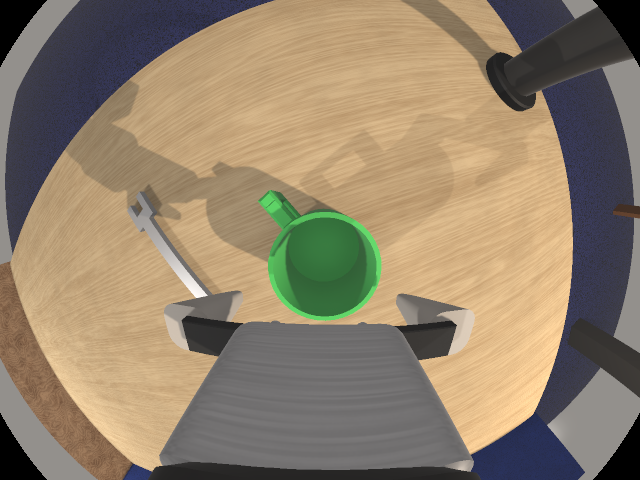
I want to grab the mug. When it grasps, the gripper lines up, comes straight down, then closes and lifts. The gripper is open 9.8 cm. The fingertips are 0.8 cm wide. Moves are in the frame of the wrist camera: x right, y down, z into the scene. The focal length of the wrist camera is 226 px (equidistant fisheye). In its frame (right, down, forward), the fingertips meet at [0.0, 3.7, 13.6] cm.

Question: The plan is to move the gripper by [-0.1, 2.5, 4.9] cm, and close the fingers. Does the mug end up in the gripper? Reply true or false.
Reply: false
